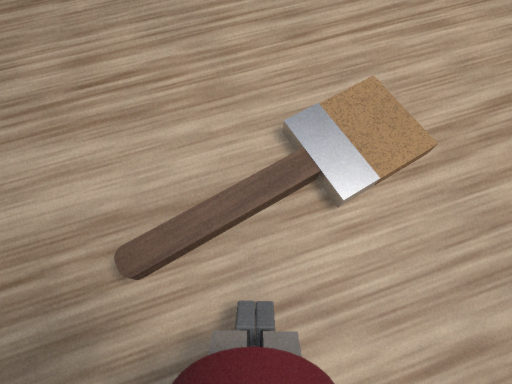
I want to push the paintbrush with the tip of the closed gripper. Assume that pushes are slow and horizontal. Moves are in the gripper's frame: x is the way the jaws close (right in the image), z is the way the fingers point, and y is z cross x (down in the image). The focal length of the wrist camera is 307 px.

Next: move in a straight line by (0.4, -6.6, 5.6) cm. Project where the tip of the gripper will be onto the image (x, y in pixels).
(263, 161)

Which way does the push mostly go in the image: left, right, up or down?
up

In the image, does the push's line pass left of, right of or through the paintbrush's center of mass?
Left of it

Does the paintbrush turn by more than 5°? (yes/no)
yes

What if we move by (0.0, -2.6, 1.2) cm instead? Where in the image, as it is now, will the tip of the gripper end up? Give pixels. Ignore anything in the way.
(256, 258)
